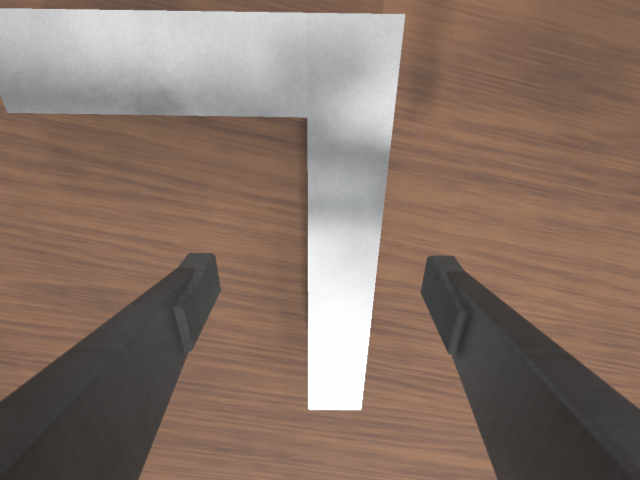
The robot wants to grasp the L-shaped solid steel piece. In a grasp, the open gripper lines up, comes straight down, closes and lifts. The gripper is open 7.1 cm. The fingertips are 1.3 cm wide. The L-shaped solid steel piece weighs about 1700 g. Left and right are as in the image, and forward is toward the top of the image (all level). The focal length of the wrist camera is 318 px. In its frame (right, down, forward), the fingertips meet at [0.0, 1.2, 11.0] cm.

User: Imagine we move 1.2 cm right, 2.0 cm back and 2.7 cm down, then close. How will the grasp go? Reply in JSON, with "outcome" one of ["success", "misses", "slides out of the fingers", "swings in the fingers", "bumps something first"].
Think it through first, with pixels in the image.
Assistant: Open fingertips: [269, 277] and [427, 278]
Their height above the table: 1.4 cm
Way in: clear.
The fingers overlap it by 2.1 cm from their tips.
Width at the pads: 2.5 cm
Once gripped, the pads press on it head-on.
Weight: about 1700 g
Center of mass: [289, 194], 4.5 cm horizontally from the middle of where it's gripped
That's more twist than the pads can resist.
Answer: {"outcome": "swings in the fingers"}

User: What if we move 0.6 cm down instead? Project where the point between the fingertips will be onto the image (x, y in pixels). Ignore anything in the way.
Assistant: [320, 265]

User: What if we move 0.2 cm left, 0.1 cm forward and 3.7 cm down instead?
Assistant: [317, 227]

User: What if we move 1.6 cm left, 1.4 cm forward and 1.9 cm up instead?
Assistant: [260, 268]

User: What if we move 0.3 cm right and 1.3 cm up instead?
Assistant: [329, 296]

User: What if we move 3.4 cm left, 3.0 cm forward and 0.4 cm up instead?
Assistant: [206, 196]

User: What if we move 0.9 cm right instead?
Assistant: [347, 274]

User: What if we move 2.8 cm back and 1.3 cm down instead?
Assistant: [320, 313]
